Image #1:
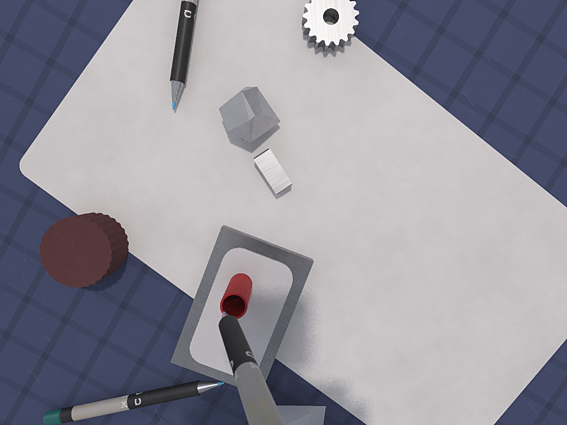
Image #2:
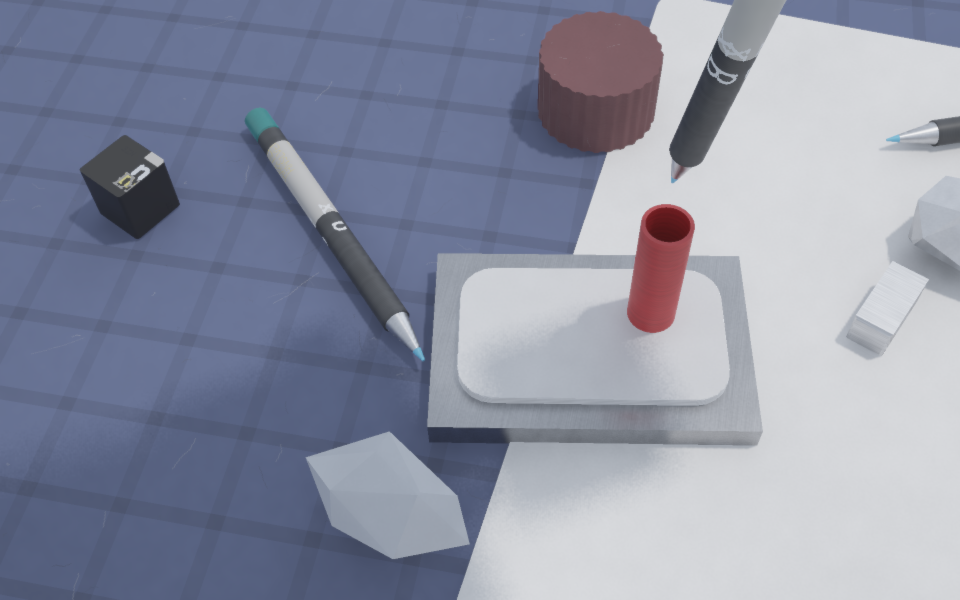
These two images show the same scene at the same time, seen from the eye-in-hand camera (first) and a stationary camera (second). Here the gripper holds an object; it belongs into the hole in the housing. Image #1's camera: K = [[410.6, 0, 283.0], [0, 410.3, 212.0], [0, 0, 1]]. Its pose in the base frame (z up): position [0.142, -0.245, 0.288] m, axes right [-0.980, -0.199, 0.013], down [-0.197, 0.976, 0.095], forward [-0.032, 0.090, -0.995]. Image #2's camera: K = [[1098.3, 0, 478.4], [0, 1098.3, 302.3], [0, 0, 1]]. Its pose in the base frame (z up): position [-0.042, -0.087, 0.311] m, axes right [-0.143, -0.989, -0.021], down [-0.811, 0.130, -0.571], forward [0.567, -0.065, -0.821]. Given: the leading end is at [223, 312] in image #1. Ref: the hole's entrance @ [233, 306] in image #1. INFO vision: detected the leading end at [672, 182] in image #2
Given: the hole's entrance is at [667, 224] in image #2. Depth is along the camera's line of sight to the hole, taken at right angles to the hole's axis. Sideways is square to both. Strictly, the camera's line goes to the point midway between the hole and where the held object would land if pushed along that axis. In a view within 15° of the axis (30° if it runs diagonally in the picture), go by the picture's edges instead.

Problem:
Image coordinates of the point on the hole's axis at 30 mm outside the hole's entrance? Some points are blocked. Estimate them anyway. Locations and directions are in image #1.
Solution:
[227, 325]
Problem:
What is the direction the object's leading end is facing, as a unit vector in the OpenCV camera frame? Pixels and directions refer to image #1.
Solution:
[-0.27, -0.10, 0.96]
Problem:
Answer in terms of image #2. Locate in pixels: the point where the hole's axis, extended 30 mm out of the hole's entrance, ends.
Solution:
[681, 154]
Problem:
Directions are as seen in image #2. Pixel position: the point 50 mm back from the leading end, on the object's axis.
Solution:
[717, 87]
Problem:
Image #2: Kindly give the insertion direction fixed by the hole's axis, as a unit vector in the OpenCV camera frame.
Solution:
[0.02, 0.57, 0.82]
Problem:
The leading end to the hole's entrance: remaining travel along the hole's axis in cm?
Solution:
1.4 cm
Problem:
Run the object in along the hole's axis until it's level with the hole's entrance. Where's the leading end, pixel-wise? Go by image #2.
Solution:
[666, 214]
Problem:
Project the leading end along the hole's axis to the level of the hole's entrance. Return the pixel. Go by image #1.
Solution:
[227, 303]
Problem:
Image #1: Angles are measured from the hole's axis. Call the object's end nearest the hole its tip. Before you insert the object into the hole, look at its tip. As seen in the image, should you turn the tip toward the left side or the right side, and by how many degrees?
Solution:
The right side, 14 degrees
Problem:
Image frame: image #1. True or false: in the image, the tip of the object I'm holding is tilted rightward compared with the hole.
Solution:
False
